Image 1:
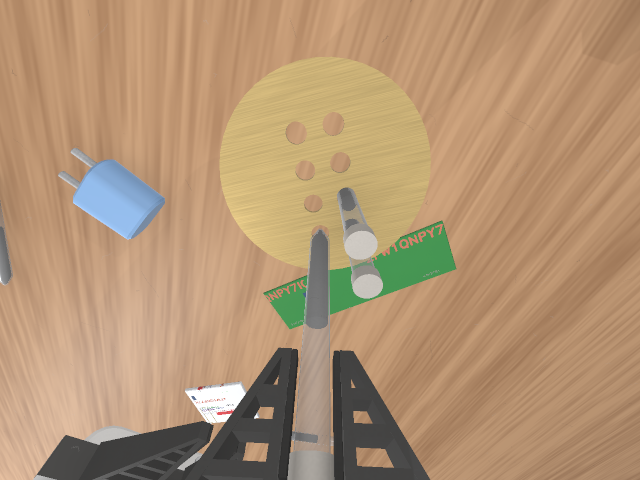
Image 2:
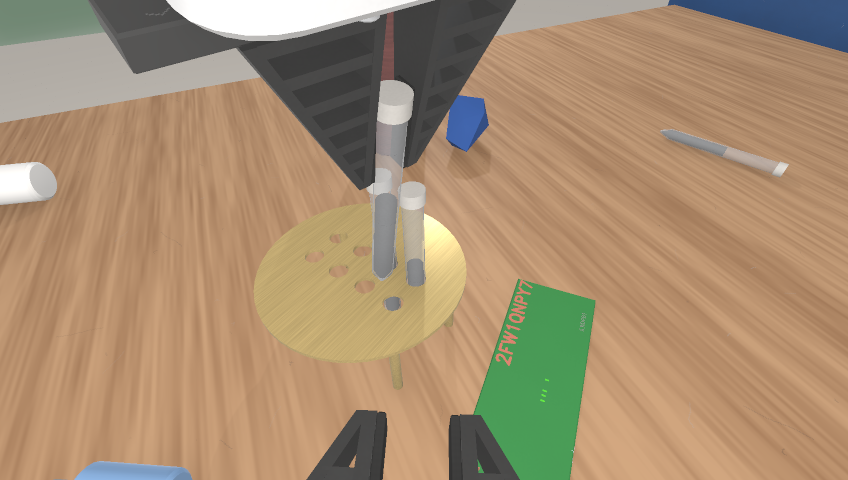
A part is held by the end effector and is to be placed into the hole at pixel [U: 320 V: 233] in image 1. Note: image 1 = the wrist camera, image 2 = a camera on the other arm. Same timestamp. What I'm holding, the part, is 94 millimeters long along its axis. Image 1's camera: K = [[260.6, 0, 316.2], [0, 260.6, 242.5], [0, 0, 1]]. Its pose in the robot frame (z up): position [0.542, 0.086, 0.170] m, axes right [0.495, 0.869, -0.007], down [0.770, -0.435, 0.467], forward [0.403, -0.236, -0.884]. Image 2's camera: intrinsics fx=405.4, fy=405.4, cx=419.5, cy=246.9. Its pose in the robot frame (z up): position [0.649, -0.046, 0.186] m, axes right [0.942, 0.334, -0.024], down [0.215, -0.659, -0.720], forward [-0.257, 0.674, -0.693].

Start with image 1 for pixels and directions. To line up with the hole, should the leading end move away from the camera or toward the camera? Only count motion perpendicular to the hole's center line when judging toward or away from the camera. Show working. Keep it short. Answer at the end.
Image 1: leading end at (320, 230), hole at (320, 233)
Image 2: leading end at (381, 278), hole at (393, 302)
Let g be the gap along the axis, d the offset away from image 1's camera, and s the offset to the right in image 1
s ≈ 0.0 mm
In image 1 it looks -1.5 mm out along the axis: 0.43 g + 0.9 d = -1.5
In image 2 it looks 10.8 mm out along the axis: 0.63 g - 0.65 d + 0.44 s = 10.8
Solving: g = 10.3 mm, d = -6.6 mm
Answer: away

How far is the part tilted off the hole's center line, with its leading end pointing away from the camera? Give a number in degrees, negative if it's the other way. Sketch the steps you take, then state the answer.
Leading end at (320, 230)
50 mm back along its center line: (316, 318)
If it were straight, that would be at (321, 295)
The difference has a component of 26.0 px away from the camera
At about 2.27 px/mm, that's 26.0 / 2.27 = 11.5 mm
Its rear end leans asin(11.5 / 50) = 13° that way, so its leading end points toward the camera
Answer: -13
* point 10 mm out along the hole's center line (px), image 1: (320, 241)
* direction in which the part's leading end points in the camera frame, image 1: [0.03, -0.66, 0.75]
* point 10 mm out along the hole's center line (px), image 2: (391, 287)
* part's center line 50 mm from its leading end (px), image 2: (386, 204)
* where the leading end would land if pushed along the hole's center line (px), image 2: (383, 293)
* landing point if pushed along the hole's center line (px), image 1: (320, 222)

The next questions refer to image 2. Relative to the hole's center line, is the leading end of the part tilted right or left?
left

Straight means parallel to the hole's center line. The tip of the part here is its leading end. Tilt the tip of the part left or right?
Right
